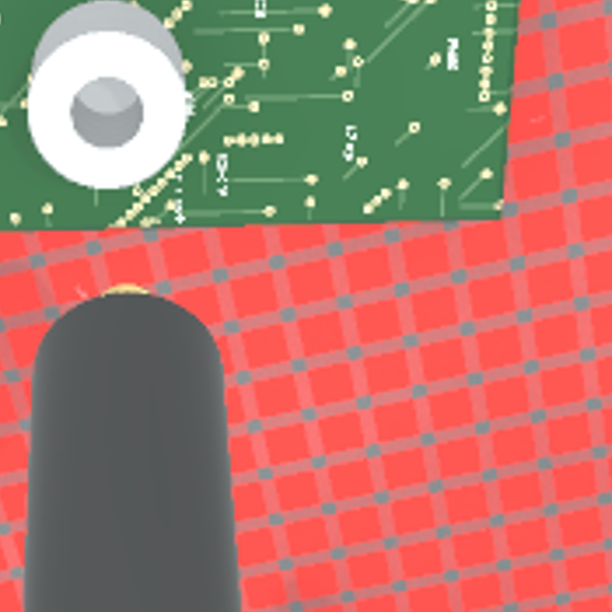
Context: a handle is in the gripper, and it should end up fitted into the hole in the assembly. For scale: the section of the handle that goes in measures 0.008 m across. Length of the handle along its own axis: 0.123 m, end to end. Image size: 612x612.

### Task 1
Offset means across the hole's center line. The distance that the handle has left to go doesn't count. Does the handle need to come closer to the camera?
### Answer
Yes.
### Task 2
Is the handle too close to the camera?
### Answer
No.
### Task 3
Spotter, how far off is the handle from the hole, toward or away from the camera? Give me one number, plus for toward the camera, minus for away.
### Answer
-8.3 mm
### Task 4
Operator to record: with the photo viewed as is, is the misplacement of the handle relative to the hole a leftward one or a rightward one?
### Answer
Rightward
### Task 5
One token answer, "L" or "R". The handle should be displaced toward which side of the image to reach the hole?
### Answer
L
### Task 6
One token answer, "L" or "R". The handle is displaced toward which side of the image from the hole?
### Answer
R
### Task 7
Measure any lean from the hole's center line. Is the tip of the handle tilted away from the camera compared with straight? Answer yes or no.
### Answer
no
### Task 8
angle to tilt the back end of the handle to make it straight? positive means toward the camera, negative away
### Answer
+3.8°
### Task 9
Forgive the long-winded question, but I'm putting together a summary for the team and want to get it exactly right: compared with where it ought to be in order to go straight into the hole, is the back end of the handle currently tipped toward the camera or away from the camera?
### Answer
Away
